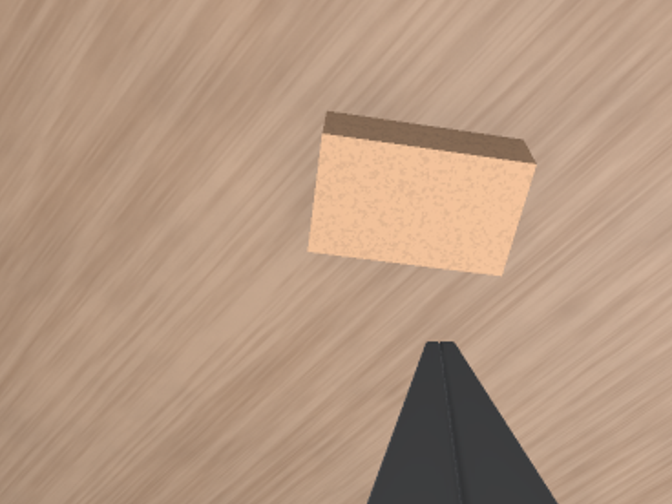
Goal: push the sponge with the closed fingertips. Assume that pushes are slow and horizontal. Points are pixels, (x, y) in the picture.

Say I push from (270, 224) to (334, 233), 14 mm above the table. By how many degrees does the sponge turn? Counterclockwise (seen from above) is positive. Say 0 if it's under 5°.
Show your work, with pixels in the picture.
In the picture, it goes mostly right.
The center of mass is at (416, 195).
The push's line passes below the center of mass.
Pushing right, below the center of mass, turns it counterclockwise.
Answer: 9
